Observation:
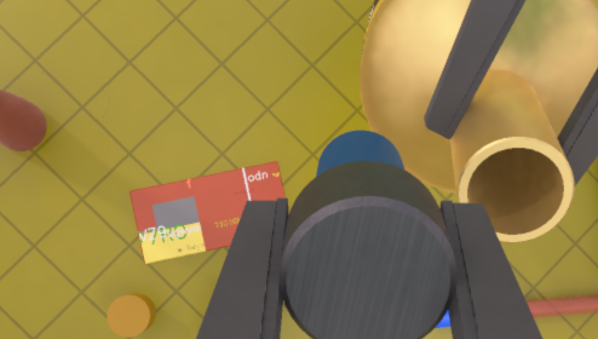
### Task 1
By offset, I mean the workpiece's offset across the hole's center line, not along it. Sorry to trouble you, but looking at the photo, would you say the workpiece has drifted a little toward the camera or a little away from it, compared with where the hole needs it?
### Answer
toward
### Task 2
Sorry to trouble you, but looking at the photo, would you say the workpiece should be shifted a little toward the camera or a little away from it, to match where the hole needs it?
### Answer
away
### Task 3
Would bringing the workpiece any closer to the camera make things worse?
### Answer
Yes
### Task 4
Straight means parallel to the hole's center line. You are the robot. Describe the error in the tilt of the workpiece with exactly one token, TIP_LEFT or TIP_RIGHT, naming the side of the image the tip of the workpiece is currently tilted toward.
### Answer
TIP_LEFT
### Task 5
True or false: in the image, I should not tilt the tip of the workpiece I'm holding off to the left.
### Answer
True
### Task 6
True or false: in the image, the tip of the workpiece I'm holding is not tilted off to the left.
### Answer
False
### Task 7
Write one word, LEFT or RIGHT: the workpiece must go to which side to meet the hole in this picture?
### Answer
RIGHT
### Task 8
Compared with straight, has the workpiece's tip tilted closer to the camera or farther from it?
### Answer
Farther from the camera.
